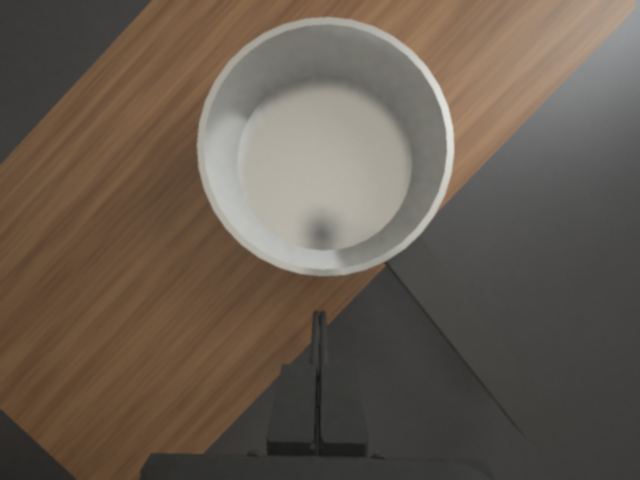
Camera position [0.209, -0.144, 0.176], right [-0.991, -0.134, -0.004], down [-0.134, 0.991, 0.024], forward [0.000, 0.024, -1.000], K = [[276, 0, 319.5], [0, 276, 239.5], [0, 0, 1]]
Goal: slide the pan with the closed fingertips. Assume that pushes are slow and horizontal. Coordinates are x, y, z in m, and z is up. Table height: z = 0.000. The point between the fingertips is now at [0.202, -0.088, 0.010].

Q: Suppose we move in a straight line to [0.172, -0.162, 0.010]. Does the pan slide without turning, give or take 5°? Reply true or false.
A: false
